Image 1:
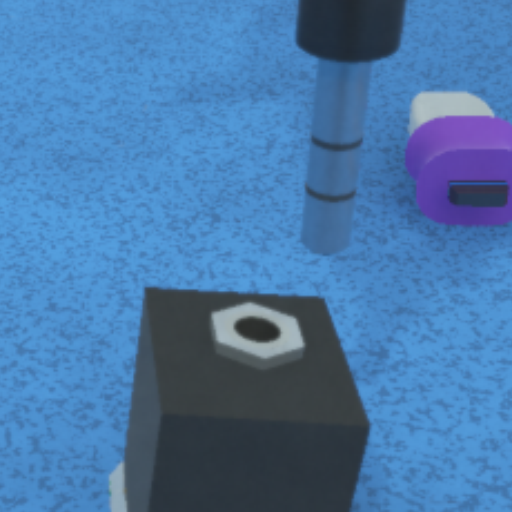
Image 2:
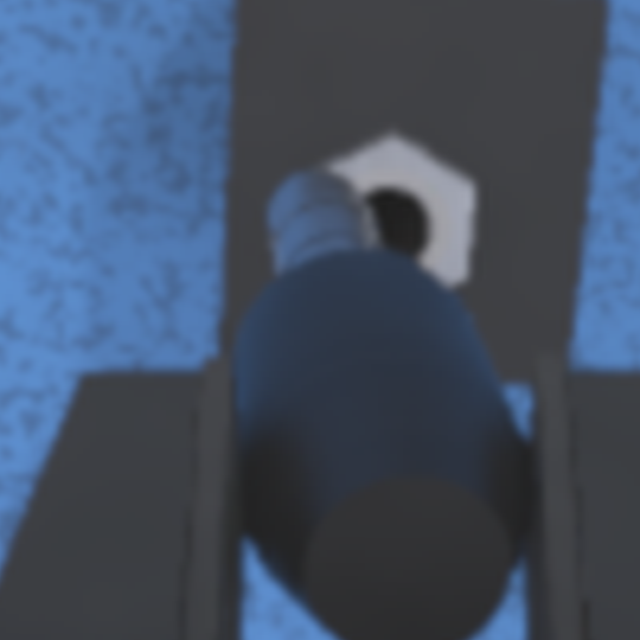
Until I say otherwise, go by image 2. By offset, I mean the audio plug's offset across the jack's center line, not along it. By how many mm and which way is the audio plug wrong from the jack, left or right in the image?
4.9 mm left
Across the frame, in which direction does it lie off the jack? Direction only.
left
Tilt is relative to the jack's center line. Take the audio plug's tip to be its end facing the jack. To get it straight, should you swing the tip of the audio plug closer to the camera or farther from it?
closer
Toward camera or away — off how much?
7.0 mm toward the camera.
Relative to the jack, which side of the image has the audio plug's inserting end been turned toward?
Left
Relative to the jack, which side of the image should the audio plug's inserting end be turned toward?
Right
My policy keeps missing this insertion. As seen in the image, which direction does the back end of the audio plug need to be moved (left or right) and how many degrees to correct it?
Left, 5 degrees
